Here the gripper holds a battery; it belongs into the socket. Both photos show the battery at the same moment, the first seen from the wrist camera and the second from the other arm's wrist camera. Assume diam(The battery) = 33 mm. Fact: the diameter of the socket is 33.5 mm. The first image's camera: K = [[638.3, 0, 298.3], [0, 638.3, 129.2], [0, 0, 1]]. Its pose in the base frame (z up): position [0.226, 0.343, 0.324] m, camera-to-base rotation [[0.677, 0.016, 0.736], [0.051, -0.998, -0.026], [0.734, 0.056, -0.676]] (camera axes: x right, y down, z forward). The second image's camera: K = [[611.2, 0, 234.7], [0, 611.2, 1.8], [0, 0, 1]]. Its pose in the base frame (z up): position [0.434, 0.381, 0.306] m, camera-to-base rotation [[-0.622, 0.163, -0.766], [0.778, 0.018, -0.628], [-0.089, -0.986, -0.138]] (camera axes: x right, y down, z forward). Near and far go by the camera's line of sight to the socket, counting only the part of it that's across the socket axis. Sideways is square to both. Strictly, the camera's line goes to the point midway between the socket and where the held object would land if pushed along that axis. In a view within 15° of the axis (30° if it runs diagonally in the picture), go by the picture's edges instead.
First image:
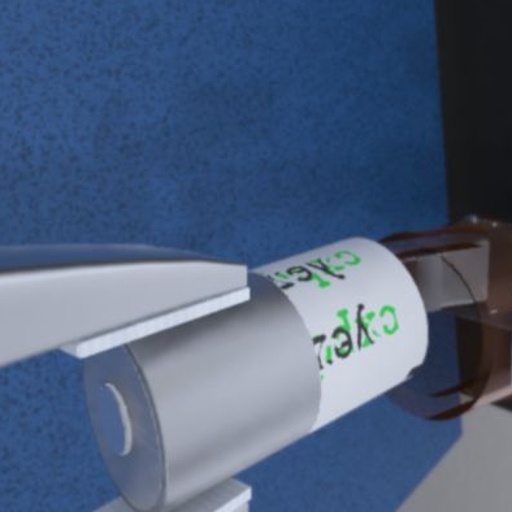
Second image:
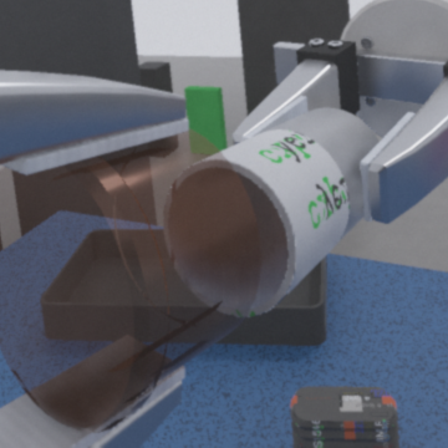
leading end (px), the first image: (371, 308)
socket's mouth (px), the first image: (414, 323)
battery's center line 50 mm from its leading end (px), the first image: (176, 392)
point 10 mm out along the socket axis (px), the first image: (385, 331)
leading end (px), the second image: (224, 237)
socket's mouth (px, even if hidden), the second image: (176, 229)
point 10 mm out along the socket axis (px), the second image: (208, 214)
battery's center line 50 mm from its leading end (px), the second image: (318, 173)
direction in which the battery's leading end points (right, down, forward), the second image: [-0.51, 0.03, -0.86]
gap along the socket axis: 10.5 mm
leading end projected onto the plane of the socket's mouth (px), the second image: (190, 255)
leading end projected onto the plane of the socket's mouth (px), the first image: (402, 302)

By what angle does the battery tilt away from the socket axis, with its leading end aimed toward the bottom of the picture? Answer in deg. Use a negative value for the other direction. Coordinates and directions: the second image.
5

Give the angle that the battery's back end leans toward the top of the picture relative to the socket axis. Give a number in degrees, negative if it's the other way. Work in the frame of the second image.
5

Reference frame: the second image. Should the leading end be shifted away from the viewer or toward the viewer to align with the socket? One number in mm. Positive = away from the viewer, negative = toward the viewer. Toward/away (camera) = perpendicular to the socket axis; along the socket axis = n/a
1.3

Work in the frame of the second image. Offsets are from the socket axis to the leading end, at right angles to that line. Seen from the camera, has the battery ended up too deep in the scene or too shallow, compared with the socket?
Too shallow

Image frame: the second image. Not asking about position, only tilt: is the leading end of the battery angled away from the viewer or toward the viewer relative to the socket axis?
toward

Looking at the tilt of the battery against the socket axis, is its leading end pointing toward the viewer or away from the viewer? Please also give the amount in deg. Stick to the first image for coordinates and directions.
toward, 3°

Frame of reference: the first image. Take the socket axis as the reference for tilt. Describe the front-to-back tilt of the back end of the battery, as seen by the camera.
Leaning away from the camera
